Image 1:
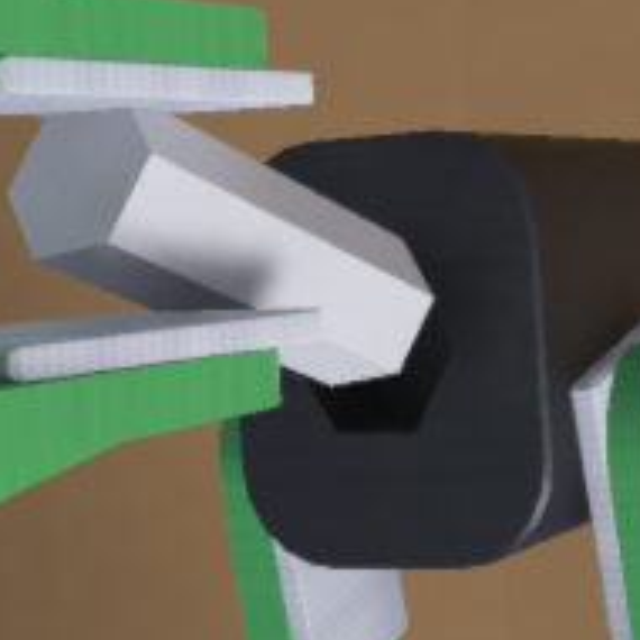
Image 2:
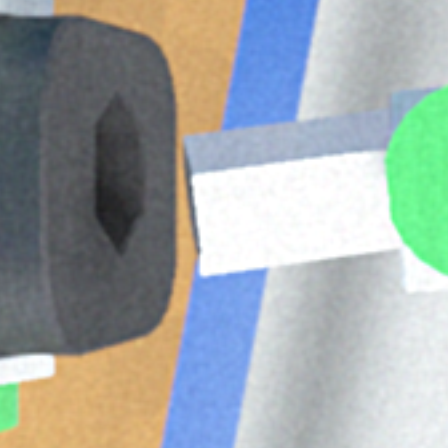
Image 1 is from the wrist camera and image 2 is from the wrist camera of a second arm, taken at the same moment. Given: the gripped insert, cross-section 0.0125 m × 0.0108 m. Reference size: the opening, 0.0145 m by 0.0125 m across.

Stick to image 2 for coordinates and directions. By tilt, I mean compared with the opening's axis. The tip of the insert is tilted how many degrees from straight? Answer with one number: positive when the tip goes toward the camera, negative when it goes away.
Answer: +20°
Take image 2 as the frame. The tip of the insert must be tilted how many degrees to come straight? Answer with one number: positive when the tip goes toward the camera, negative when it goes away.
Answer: -20°
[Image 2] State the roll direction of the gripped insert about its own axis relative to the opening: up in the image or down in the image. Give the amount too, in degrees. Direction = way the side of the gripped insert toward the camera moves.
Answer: down, 7°
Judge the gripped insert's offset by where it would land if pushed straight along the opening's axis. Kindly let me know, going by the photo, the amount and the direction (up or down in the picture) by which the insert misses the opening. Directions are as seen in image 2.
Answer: Down, 3.0 mm
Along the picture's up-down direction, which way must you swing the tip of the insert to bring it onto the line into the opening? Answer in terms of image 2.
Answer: Upward
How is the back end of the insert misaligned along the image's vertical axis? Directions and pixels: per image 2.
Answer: Tilted up
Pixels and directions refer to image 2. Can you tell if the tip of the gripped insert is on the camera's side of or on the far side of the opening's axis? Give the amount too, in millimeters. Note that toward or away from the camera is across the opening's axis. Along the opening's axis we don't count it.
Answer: far side, 3.5 mm
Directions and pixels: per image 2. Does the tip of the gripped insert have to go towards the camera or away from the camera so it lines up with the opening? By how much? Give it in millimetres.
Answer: towards, 3.5 mm
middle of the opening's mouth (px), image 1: [368, 352]
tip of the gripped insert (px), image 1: [366, 311]
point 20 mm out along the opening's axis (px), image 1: [233, 375]
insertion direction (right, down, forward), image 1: [0.37, 0.00, 0.93]
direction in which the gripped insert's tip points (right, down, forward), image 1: [0.49, 0.34, 0.80]
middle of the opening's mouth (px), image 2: [121, 171]
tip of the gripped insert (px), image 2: [192, 205]
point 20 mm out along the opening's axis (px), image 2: [347, 170]
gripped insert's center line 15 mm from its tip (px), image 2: [358, 182]
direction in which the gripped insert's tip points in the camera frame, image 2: [-0.98, 0.14, -0.12]
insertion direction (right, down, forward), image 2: [-0.97, 0.00, 0.24]
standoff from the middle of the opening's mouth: 5.4 mm
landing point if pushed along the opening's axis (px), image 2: [133, 205]
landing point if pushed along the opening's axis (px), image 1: [399, 307]
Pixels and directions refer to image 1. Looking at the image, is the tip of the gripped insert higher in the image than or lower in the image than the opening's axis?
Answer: higher
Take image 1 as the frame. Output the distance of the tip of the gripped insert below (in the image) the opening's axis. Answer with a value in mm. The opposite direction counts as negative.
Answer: -3.2
